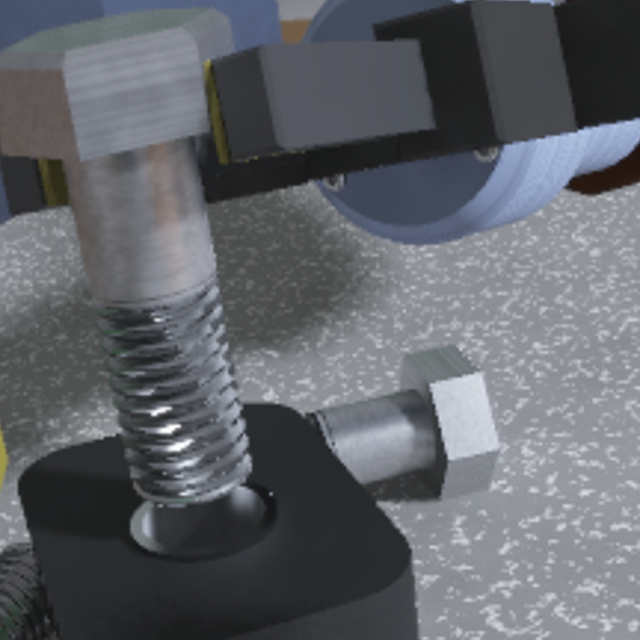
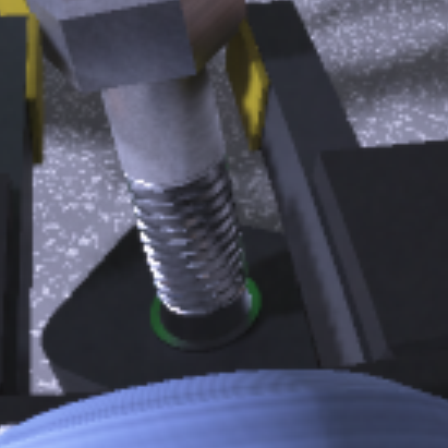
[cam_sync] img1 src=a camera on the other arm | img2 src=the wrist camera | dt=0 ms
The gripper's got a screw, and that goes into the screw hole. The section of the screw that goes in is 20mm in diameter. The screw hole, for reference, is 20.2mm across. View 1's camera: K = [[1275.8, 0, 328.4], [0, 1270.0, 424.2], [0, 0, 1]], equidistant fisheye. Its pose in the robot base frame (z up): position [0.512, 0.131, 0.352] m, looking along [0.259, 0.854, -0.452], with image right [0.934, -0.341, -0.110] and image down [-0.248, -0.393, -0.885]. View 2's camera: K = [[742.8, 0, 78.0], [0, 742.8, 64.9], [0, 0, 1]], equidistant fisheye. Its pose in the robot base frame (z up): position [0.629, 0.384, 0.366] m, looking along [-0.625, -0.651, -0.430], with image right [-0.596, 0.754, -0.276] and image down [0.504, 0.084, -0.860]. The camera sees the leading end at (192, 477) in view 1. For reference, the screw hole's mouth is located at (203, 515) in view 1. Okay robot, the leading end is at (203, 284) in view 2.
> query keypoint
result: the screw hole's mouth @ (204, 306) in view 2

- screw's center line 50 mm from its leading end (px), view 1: (134, 181)
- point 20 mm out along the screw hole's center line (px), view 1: (183, 406)
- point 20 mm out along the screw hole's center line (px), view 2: (187, 240)
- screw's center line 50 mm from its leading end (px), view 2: (155, 81)
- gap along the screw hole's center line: 6.8 mm
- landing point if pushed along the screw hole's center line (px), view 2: (208, 305)
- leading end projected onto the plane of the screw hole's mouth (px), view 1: (199, 513)
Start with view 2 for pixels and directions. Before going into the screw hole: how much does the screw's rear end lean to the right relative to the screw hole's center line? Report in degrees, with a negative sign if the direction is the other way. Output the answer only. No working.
+1
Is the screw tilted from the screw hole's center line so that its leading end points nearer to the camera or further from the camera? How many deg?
0 degrees
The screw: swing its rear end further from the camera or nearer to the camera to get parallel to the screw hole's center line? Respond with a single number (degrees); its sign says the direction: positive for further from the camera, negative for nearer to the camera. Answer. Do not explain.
0
